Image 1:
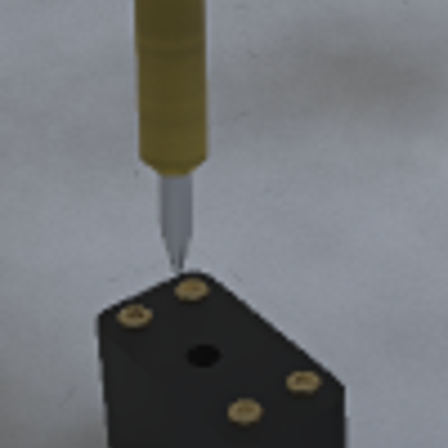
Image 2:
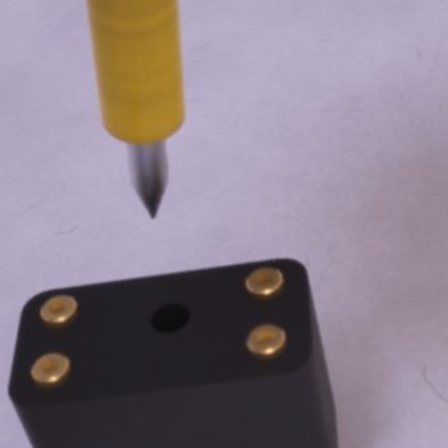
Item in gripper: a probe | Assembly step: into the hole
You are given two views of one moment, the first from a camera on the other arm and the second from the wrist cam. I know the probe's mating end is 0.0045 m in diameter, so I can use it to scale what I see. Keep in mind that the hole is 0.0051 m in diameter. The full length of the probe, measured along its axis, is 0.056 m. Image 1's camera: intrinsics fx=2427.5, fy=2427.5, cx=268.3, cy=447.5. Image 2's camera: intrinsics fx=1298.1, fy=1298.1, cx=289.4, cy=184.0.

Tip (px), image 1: (178, 275)
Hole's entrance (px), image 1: (203, 356)
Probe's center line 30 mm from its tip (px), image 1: (171, 67)
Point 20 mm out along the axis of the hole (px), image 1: (195, 242)
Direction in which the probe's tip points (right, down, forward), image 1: [0.01, 0.88, 0.48]
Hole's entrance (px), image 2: (170, 318)
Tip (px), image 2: (153, 216)
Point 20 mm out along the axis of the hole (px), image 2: (134, 200)
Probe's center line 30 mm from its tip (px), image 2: (135, 29)
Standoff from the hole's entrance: 15 mm
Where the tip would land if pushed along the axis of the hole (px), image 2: (179, 302)
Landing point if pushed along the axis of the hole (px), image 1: (184, 359)

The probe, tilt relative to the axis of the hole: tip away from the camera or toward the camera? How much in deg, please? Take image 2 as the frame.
Away, 11°

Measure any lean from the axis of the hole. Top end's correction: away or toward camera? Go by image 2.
away

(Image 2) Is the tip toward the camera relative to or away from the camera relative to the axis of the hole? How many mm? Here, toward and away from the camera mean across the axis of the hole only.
Away, 2 mm

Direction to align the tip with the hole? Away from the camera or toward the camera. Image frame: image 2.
Toward

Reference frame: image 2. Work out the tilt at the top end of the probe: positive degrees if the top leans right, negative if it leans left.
+7°

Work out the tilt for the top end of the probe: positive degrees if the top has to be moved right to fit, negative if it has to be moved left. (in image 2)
-7°
